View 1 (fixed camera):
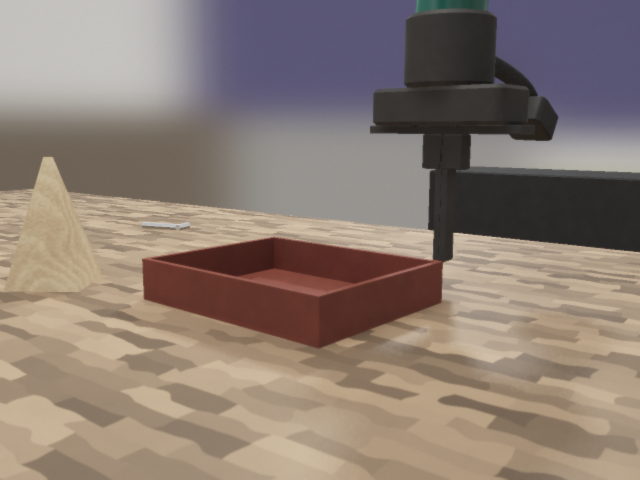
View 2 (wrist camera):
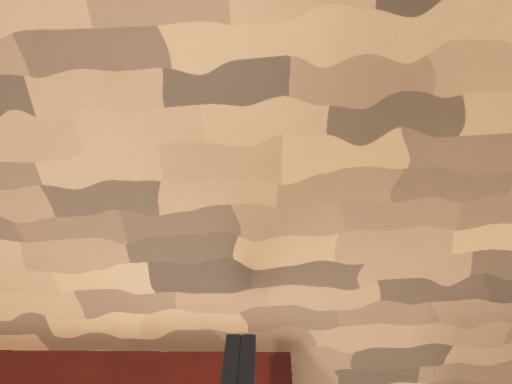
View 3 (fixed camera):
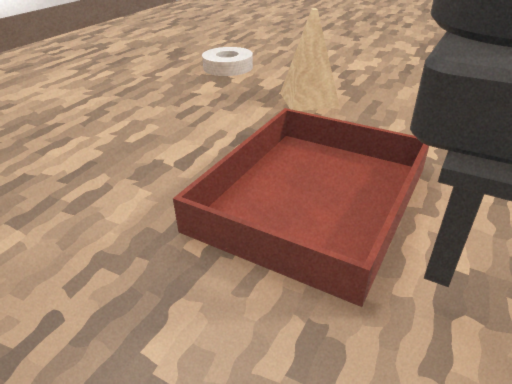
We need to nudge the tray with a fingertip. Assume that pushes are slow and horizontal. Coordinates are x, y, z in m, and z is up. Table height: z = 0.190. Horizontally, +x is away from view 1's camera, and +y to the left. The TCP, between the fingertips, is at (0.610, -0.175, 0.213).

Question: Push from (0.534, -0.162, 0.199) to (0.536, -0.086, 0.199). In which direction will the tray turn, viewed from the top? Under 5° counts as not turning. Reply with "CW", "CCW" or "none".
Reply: CW
